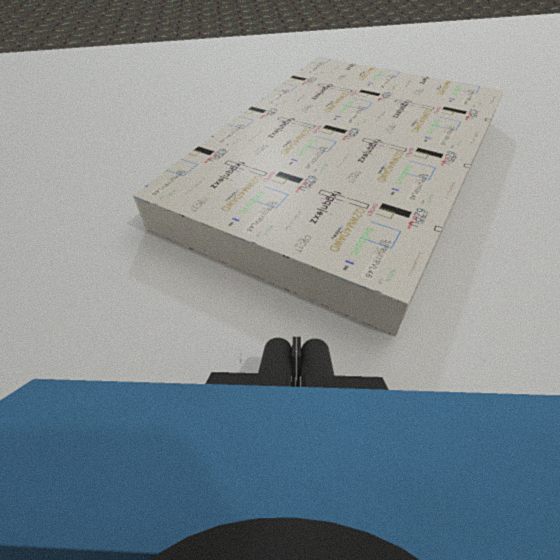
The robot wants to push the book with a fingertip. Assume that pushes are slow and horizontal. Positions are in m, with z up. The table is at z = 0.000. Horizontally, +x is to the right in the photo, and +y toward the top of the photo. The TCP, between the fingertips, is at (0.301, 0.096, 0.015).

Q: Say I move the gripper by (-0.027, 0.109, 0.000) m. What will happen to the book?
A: It slides, and turns clockwise by about 20° (seen from above).
